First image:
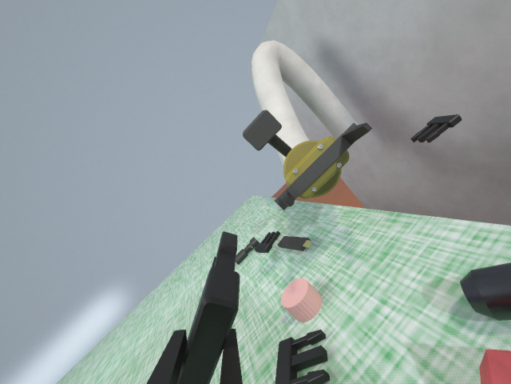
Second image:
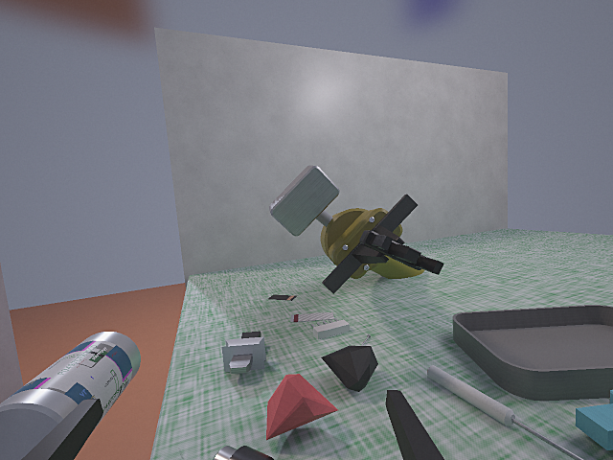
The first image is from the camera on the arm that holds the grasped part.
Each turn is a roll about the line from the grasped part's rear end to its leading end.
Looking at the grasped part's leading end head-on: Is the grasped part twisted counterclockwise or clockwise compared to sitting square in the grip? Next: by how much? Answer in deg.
17.8° counterclockwise
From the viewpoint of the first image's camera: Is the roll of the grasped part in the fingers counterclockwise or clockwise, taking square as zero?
clockwise
